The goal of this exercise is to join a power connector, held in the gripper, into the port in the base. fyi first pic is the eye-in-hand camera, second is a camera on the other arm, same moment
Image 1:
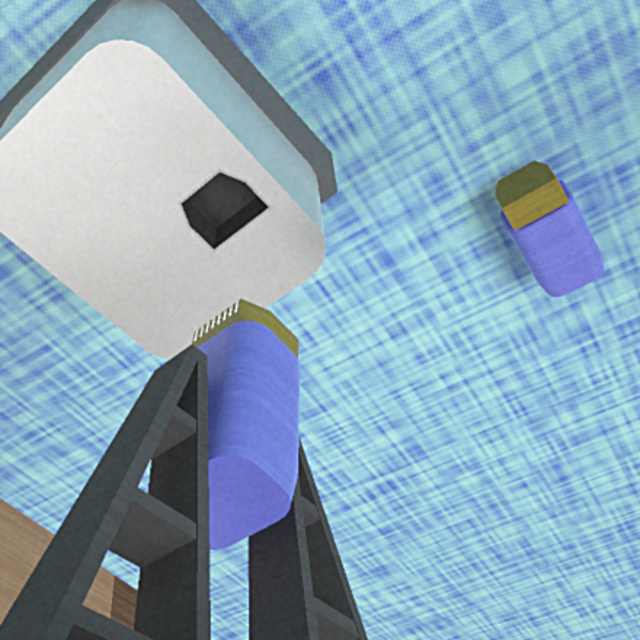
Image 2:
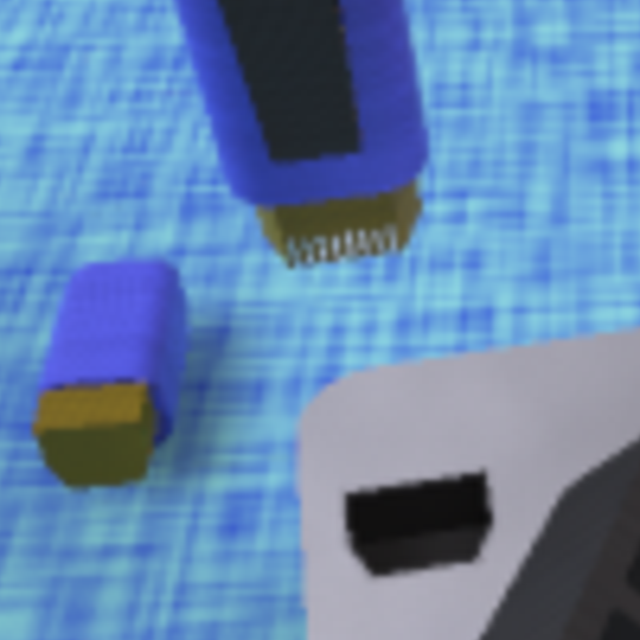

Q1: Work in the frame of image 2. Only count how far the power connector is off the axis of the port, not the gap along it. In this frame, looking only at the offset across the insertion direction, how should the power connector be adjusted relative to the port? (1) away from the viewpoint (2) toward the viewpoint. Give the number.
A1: 2

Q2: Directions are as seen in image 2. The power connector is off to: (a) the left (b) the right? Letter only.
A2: a

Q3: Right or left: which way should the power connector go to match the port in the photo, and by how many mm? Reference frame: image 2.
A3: Right, 1.4 mm

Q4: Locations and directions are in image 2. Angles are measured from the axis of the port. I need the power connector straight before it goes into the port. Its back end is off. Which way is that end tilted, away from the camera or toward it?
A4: Toward the camera.

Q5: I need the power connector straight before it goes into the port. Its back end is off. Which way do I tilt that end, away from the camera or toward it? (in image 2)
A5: Away from the camera.
